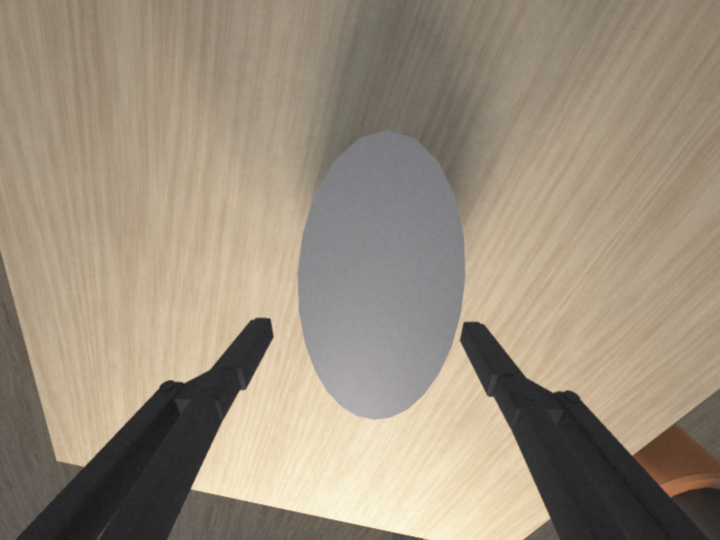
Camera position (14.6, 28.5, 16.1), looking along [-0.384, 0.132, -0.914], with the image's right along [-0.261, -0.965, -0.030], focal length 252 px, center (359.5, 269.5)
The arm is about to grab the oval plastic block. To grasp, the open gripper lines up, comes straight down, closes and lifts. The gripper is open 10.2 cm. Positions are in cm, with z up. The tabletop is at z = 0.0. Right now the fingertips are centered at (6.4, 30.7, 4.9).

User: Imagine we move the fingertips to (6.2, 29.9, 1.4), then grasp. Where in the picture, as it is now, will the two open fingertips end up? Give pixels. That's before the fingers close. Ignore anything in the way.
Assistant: (303, 296) and (456, 298)

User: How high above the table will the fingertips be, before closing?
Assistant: 1.4 cm

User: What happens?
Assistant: It's held firmly, and lifts cleanly.
